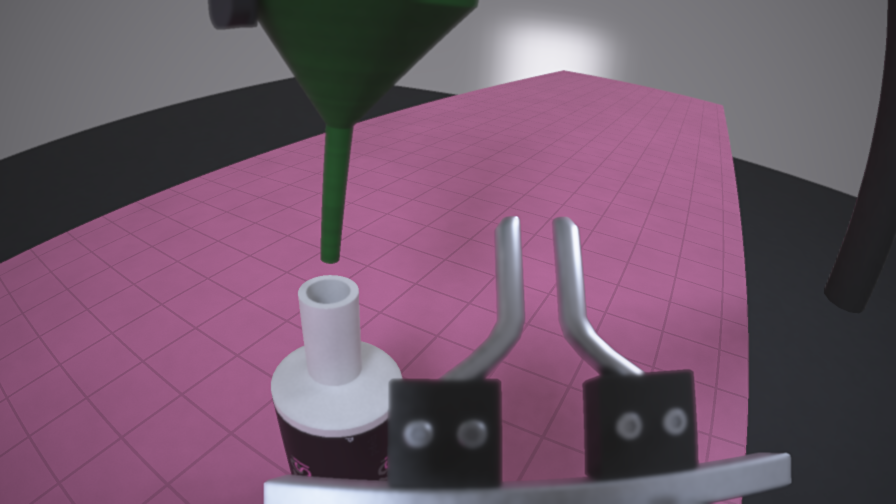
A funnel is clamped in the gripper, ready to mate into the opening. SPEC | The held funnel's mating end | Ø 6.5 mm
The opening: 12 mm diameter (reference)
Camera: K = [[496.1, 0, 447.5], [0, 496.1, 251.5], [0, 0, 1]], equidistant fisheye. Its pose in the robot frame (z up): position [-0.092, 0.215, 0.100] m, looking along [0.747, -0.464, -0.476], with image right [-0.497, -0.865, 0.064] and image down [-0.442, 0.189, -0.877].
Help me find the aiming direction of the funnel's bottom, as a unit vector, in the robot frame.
[0.09, 0.07, -0.99]
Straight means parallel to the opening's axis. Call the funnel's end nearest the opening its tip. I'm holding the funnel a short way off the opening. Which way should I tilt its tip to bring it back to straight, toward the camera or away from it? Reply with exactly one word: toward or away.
toward
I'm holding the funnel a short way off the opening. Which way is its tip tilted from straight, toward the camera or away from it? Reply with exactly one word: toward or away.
away
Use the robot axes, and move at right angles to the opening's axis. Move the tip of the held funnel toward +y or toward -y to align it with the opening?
+y
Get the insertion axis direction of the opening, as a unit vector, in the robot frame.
[0.00, 0.00, -1.00]
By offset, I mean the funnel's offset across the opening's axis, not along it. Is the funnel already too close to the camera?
No
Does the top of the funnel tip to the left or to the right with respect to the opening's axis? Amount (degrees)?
right, 5°
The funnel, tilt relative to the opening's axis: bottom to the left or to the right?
left
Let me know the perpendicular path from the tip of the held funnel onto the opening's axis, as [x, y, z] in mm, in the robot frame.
[-4.7, 2.4, 0.0]
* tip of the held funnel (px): (329, 258)
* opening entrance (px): (328, 291)
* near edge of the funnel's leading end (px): (330, 263)
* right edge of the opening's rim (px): (350, 289)
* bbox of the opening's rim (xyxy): [306, 279, 350, 303]
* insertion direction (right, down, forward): [-0.06, 0.88, 0.48]
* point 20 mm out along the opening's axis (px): (324, 223)
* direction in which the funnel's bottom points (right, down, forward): [-0.17, 0.84, 0.51]
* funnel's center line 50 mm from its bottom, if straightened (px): (324, 68)
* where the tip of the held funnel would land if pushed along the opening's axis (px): (331, 280)
